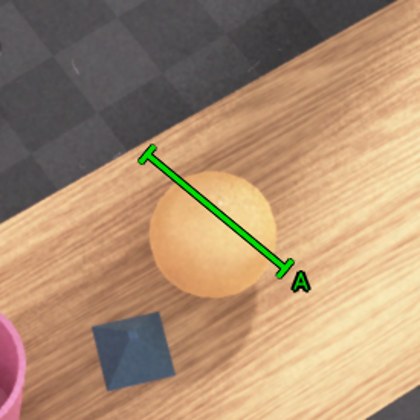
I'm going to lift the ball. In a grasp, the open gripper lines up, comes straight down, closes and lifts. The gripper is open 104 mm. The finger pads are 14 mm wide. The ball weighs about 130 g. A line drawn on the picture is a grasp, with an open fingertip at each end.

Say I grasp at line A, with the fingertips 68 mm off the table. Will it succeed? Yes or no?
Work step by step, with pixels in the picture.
Open fingertips: (147, 154) and (285, 268)
Way in: clear.
The fingers overlap it by 6 mm from their tips.
They meet a corner or a slope.
That's too steep for friction to hold.
Answer: No
